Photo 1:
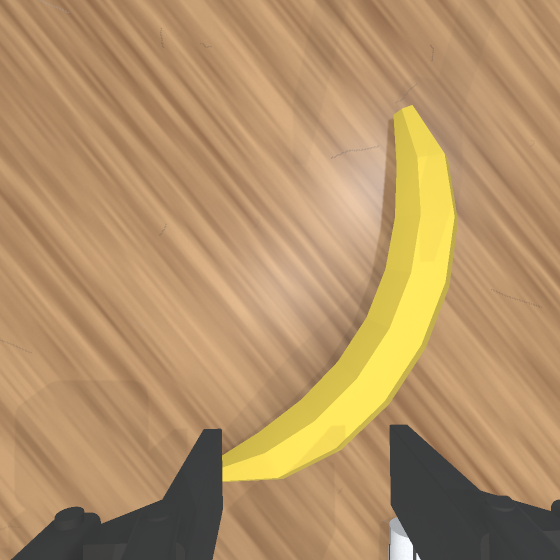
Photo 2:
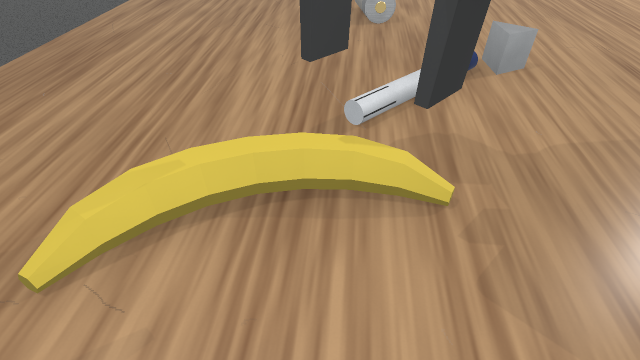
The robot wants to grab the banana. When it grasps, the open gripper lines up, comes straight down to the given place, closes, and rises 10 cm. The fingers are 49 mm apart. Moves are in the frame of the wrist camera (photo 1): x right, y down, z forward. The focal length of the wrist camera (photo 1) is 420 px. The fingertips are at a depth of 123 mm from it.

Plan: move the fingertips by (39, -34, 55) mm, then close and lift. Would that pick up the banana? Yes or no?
Yes

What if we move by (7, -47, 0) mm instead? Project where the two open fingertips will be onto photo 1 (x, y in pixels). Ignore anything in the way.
(244, 307) and (412, 304)

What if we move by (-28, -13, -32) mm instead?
(69, 478) and (298, 472)

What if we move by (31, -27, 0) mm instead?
(330, 375) and (497, 372)

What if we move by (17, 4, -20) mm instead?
(281, 522) and (480, 516)

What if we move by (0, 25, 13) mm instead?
(227, 529) and (379, 524)

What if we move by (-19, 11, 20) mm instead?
(173, 476) and (317, 472)

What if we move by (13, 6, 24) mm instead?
(270, 456) and (410, 453)
